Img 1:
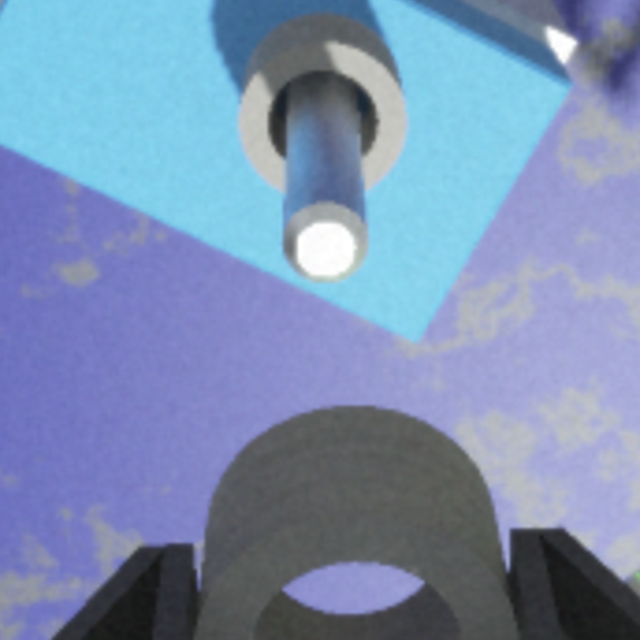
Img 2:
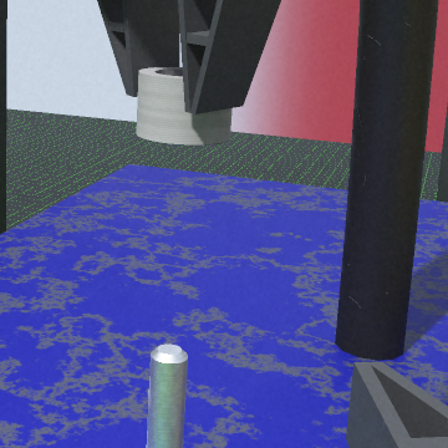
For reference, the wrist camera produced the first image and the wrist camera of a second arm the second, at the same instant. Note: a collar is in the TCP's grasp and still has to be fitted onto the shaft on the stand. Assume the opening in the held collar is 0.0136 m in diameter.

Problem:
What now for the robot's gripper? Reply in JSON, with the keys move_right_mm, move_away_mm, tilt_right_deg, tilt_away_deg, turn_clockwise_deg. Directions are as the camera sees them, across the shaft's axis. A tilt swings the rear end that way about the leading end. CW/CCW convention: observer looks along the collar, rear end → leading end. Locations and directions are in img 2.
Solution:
{"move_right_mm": -0.6, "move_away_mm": 1.3, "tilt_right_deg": 0, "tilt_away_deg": 0, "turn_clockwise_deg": 0}
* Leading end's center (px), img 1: [351, 532]
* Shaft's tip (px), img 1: [325, 249]
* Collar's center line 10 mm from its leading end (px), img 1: [355, 617]
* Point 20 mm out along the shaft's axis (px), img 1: [327, 338]
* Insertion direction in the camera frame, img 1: [-0.03, -0.32, 0.95]
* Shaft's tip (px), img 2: [169, 349]
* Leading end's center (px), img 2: [183, 136]
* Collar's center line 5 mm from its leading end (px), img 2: [184, 114]
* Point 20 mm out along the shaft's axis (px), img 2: [173, 268]
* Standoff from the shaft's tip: 50.9 mm
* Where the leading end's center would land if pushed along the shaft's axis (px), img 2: [172, 351]
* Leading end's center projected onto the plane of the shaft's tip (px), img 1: [339, 251]

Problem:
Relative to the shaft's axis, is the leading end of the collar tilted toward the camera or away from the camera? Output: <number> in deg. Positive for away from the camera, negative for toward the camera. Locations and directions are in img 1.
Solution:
0

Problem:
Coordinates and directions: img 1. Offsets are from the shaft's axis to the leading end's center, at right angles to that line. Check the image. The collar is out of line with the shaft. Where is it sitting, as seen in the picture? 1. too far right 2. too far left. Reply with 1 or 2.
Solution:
1

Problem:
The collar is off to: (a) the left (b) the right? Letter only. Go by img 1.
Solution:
b
